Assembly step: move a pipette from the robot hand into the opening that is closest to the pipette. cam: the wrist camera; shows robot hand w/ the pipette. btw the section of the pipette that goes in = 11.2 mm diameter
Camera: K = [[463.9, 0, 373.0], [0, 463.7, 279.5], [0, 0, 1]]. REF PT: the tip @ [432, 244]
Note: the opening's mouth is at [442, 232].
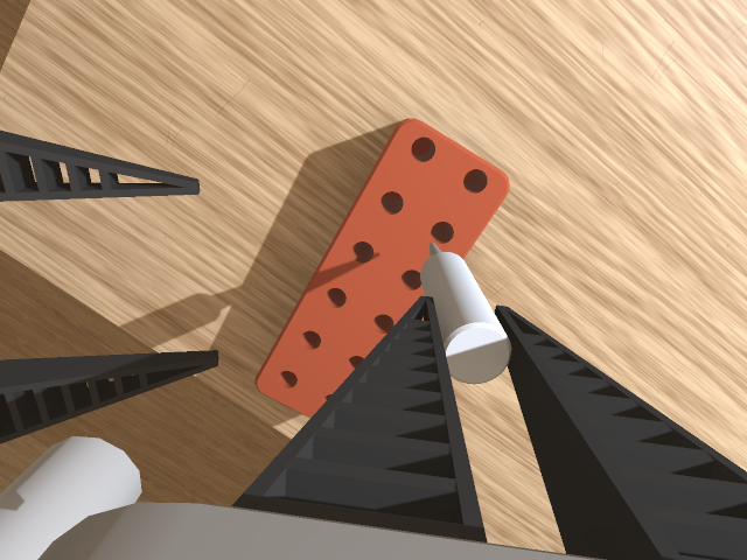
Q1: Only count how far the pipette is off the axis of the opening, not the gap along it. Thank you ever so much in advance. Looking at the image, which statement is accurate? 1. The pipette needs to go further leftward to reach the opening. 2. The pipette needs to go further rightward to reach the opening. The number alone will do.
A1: 2

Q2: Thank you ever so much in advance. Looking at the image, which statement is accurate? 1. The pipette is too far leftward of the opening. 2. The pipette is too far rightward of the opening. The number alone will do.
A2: 1

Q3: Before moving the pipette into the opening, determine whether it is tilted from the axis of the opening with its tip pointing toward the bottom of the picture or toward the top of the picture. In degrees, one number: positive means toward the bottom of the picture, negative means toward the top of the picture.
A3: -1

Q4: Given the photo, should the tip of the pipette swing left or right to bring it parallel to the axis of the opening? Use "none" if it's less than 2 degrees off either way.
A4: right

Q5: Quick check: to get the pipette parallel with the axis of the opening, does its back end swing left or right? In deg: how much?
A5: left, 3 degrees
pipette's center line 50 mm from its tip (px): [446, 281]
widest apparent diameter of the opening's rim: 23 px
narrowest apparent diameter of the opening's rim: 22 px
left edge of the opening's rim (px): [430, 232]
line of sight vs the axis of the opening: 14 degrees
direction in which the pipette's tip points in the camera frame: [0.00, -0.35, 0.94]
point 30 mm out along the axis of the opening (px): [447, 247]
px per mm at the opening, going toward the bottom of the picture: 1.9

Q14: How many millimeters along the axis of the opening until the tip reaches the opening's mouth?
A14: Hard to tell from nearly end-on: probably 16 to 42 mm. A side view would settle it.
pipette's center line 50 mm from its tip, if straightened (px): [440, 278]
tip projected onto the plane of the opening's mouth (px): [429, 234]
